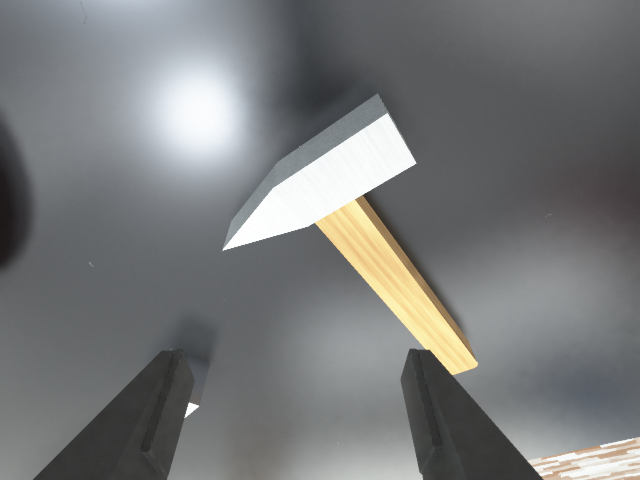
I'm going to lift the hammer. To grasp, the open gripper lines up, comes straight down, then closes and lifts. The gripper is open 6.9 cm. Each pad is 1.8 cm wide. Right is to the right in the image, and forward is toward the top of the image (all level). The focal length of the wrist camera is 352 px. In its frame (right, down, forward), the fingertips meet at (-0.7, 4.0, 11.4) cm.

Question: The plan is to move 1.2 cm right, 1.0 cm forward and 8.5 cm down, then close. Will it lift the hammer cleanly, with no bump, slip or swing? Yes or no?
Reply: No

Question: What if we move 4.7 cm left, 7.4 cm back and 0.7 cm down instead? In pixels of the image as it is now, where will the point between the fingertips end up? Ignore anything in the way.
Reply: (204, 440)

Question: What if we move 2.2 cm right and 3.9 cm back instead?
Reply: (356, 420)
